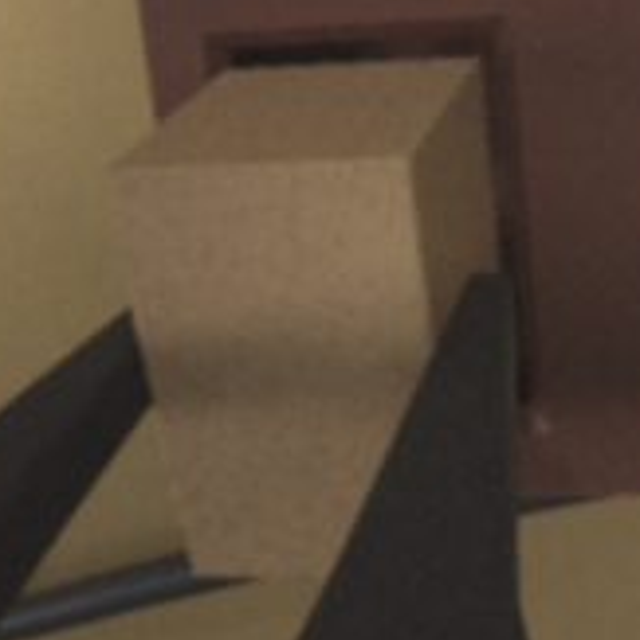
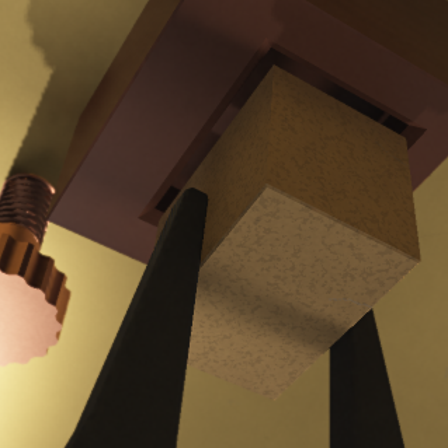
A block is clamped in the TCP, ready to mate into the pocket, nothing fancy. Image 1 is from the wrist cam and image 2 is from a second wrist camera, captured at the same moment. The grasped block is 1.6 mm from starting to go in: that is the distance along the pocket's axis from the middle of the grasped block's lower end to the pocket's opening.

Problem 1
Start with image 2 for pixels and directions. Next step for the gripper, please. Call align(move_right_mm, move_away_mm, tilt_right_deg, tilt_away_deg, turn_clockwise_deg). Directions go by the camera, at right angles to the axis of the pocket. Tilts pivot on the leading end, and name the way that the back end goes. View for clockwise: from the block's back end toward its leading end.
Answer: align(-0.3, 0.4, 0, 0, 0)
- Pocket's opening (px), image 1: [377, 238]
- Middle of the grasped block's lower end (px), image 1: [373, 249]
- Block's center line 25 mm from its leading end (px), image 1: [300, 368]
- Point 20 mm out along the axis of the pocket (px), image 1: [321, 327]
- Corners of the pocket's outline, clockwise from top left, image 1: [222, 52], [491, 37], [527, 413], [282, 414]
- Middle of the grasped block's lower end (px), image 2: [277, 179]
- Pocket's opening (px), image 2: [275, 175]
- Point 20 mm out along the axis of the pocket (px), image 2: [271, 258]
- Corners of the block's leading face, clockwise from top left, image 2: [273, 63], [405, 136], [279, 274], [159, 218]
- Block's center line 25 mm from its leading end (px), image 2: [271, 288]
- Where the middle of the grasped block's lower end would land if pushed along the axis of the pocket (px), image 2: [277, 173]
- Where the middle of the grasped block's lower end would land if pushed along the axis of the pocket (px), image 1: [377, 243]

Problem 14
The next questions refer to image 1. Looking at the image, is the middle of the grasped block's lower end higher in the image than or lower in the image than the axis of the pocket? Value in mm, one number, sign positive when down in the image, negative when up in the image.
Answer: 1

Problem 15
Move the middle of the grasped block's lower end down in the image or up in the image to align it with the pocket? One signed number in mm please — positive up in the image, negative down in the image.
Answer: 1
